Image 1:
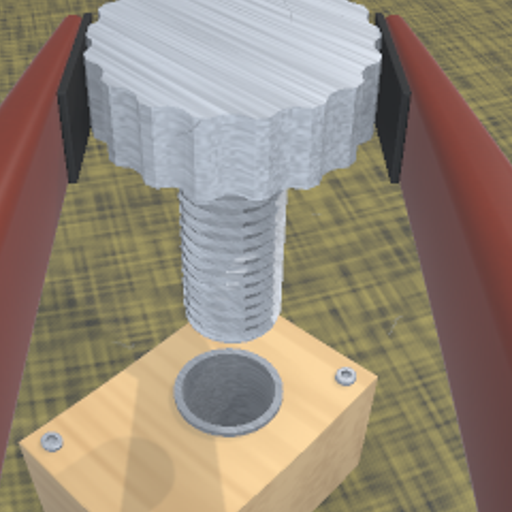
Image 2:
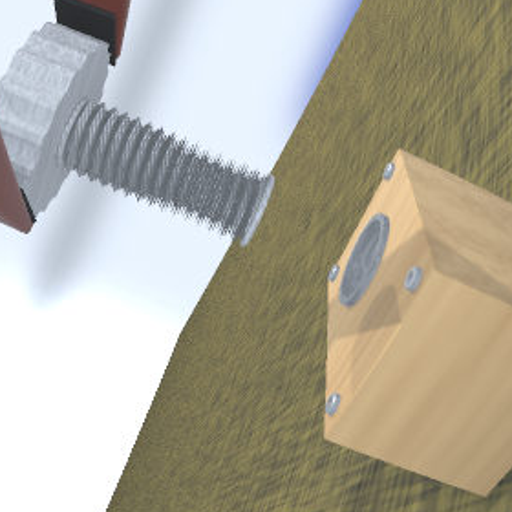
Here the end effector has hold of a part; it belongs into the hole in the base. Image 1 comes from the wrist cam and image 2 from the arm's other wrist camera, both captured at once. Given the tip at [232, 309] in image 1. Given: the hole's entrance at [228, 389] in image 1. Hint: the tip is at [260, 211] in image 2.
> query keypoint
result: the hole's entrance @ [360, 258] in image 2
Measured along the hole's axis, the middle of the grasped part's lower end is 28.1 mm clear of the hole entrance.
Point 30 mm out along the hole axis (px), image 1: [228, 306]
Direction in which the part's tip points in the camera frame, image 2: [0.92, 0.40, -0.05]
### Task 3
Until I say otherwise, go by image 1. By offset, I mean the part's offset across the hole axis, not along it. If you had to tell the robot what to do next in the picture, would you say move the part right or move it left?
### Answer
I'd say move it left.
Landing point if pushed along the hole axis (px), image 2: [360, 255]
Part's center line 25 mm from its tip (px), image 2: [167, 172]
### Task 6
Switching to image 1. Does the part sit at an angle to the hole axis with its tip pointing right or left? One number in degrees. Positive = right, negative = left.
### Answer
0
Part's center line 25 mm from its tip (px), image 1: [232, 223]
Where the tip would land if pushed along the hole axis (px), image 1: [232, 386]
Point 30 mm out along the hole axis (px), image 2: [252, 211]
